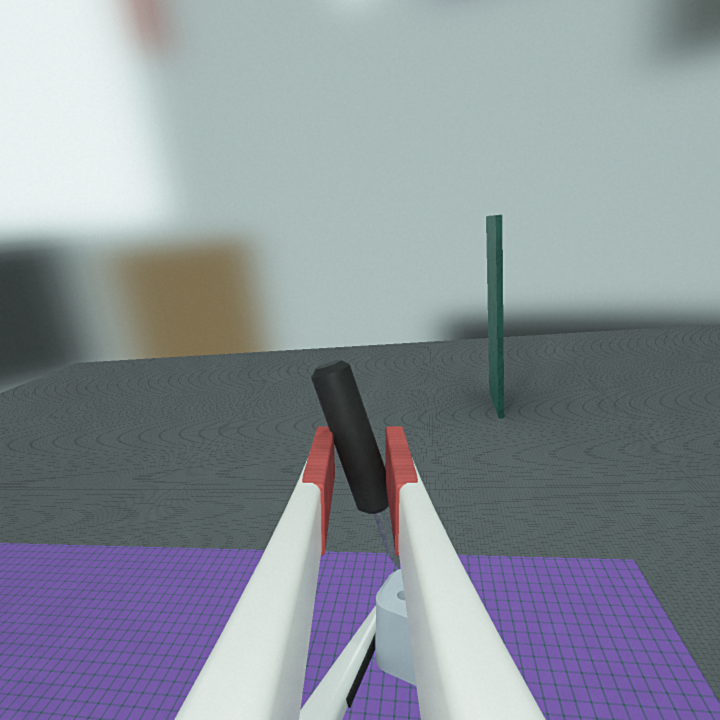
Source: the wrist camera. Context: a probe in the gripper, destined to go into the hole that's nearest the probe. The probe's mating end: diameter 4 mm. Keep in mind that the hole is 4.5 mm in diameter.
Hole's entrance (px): x=403, y=595
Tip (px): x=399, y=569
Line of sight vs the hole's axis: 52°
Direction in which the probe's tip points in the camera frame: [0.32, 0.94, 0.14]
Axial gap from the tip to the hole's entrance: 11 mm
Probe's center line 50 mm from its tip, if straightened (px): x=401, y=418
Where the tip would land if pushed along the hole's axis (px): x=398, y=601
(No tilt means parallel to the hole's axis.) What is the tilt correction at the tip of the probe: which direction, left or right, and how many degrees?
Left, 18°
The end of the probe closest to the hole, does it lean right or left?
It leans right.
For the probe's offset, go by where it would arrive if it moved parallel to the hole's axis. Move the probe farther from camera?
Yes
